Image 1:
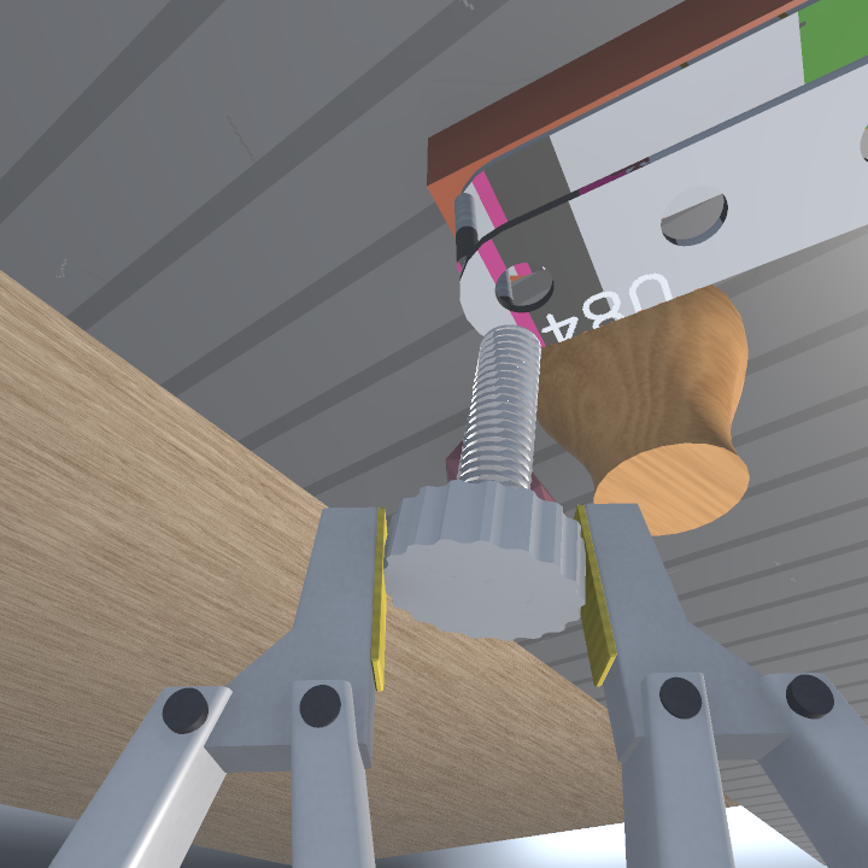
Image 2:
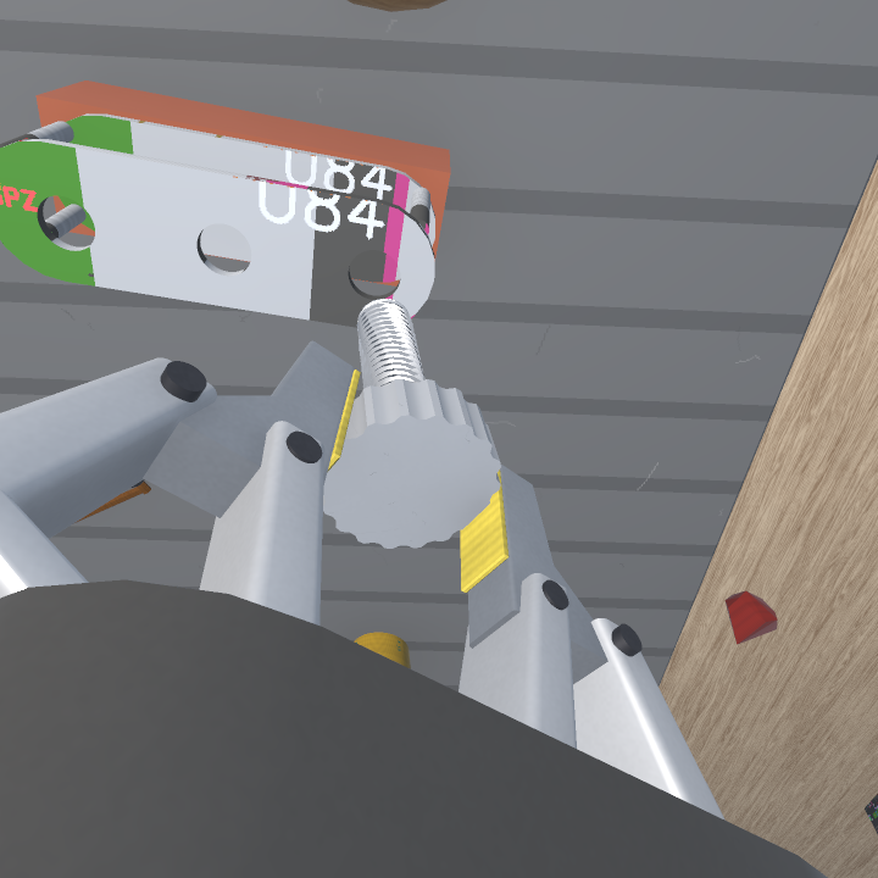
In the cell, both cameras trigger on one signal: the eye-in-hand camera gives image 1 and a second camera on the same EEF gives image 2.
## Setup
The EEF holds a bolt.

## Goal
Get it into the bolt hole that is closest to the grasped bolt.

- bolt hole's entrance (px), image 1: (524, 288)
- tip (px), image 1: (510, 347)
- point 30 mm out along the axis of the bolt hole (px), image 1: (540, 384)
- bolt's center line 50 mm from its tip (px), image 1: (481, 580)
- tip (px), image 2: (384, 321)
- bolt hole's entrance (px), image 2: (374, 275)
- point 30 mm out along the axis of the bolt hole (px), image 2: (362, 332)
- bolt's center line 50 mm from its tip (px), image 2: (410, 477)
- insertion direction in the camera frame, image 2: [0.00, -0.59, 0.81]
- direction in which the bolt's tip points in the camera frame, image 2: [-0.15, -0.63, 0.76]
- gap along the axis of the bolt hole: 20 mm
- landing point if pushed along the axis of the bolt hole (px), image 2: (389, 286)
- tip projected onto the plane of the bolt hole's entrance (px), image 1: (503, 288)
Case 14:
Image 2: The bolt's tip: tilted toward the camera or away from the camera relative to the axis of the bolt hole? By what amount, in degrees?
toward, 2°
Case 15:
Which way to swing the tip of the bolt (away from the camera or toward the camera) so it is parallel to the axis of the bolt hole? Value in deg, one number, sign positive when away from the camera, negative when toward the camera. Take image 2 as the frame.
2
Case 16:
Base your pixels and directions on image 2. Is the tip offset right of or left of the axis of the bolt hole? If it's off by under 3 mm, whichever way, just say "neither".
right
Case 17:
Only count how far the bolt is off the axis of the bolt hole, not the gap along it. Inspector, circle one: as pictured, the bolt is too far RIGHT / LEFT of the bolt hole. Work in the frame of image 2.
Right
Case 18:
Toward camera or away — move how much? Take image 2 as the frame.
2 mm toward the camera.
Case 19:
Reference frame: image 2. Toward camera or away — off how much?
2 mm away from the camera.
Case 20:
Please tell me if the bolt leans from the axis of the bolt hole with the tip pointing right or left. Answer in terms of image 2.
left
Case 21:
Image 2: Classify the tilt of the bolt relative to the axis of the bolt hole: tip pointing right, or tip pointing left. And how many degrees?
left, 9°
